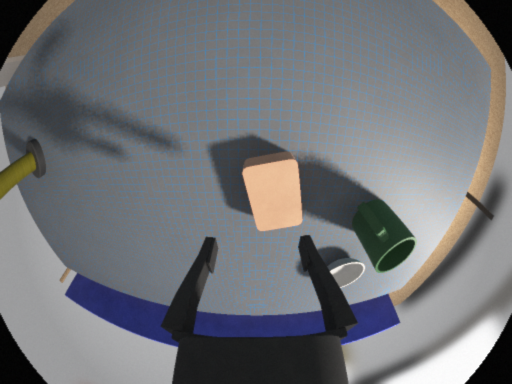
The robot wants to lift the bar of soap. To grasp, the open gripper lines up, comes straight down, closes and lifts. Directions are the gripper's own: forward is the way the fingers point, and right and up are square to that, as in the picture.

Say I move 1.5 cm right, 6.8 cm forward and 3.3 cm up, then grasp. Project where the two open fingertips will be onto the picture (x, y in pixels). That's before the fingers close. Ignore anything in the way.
(238, 171) and (303, 170)

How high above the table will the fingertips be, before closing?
1.5 cm

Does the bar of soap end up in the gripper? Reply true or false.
true

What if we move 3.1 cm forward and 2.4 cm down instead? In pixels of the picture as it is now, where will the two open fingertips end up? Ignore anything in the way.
(225, 236) and (290, 235)

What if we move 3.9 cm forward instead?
(223, 214) and (291, 213)
